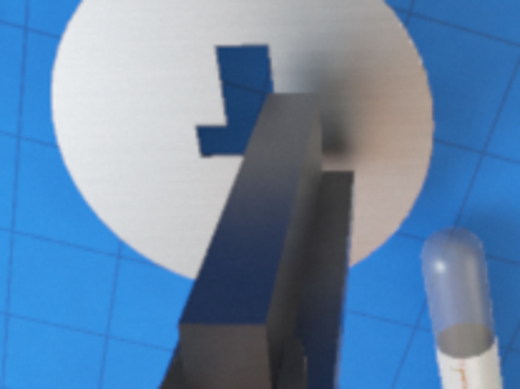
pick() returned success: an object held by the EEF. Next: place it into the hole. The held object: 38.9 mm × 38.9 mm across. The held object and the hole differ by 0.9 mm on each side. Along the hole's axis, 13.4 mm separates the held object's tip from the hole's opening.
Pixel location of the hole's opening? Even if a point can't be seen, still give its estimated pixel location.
[249, 102]
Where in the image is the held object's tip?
[297, 148]
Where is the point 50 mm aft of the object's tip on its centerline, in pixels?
[279, 217]
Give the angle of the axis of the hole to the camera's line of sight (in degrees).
22 degrees
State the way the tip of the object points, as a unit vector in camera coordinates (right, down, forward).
[0.02, -0.51, 0.86]
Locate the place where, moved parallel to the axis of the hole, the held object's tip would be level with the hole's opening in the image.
[300, 132]
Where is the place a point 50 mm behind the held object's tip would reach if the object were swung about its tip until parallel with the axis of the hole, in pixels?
[281, 218]
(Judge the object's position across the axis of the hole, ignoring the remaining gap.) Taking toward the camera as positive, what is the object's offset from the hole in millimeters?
-4.9 mm
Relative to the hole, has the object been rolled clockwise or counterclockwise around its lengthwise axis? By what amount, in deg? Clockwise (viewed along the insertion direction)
Clockwise, 2 degrees
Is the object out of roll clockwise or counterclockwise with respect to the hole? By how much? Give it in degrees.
Clockwise, 2 degrees
